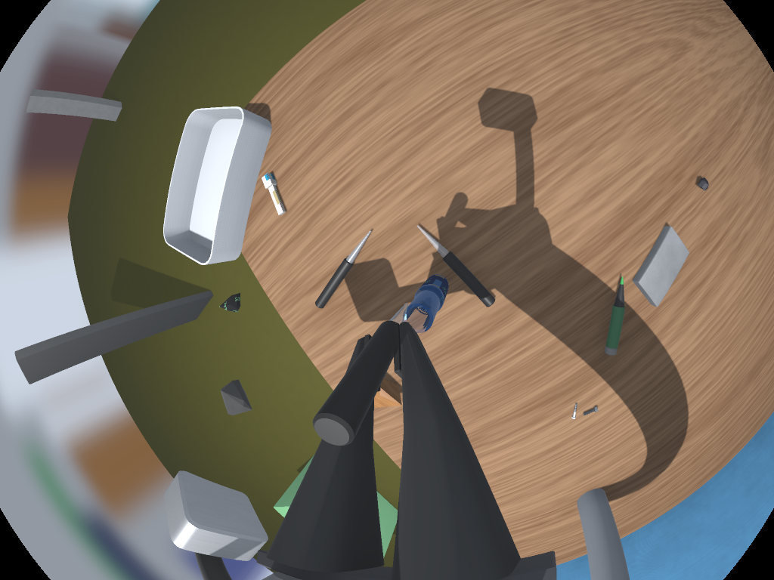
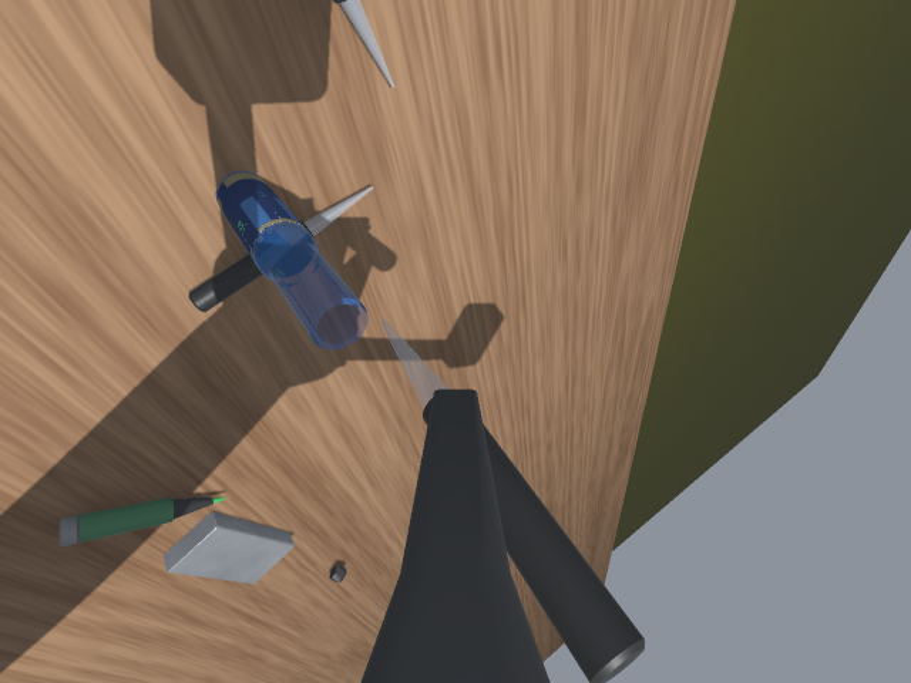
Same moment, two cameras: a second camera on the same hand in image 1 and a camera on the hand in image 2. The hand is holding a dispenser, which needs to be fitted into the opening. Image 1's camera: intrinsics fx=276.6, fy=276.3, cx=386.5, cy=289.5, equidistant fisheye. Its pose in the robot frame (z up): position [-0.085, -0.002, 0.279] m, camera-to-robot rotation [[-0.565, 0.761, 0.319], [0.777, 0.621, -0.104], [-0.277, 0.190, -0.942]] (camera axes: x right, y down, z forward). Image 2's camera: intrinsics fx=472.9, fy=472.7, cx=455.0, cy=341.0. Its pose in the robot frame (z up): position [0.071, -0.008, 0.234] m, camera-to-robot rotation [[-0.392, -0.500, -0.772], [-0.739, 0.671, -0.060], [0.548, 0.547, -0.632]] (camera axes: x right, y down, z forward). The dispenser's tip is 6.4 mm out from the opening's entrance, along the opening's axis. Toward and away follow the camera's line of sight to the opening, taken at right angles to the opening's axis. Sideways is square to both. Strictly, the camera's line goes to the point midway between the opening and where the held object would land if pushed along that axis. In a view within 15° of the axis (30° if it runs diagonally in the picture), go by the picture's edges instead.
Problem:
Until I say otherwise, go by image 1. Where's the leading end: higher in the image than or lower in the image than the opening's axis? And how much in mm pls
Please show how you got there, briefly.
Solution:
Leading end at x=407, y=304, opening at x=417, y=318
Gap along the axis ≈ 6.4 mm
Pushed straight in, it lands at x=409, y=301
Its miss has a component of 16.4 px toward the top of the picture
Scale that way ≈ 1.56 px/mm
Offset = 16.4 / 1.56 = 10.5 mm
So: 10.5 mm higher
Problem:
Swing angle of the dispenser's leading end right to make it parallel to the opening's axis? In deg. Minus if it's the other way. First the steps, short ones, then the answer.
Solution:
Leading end at x=407, y=304
50 mm back along its center line: x=386, y=340
If it were straight, that would be at x=382, y=331
The difference has a component of 3.7 px right
At about 2.26 px/mm, that's 3.7 / 2.26 = 1.6 mm
Its rear end leans asin(1.6 / 50) = 2° that way, so its leading end points left
So: +2
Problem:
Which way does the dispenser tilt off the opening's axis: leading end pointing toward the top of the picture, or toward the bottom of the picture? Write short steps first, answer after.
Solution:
Leading end at x=407, y=304
50 mm back along its center line: x=386, y=340
If it were straight, that would be at x=382, y=331
The difference has a component of 8.3 px toward the bottom of the picture
At about 2.18 px/mm, that's 8.3 / 2.18 = 3.8 mm
Its rear end leans asin(3.8 / 50) = 4° that way, so its leading end points toward the top of the picture
So: up
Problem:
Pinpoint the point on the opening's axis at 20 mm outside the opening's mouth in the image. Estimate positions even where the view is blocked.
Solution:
x=411, y=328
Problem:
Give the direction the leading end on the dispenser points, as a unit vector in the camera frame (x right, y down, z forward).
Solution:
[0.24, -0.27, 0.93]
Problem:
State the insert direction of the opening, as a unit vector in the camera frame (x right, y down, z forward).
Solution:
[0.28, -0.19, 0.94]
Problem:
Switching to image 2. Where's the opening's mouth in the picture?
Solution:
x=340, y=324
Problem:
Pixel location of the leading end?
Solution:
x=382, y=321
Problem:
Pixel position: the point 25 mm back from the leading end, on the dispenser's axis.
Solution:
x=415, y=368
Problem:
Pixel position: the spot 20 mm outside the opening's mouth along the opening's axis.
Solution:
x=367, y=360
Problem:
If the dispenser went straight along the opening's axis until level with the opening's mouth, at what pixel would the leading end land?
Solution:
x=374, y=310
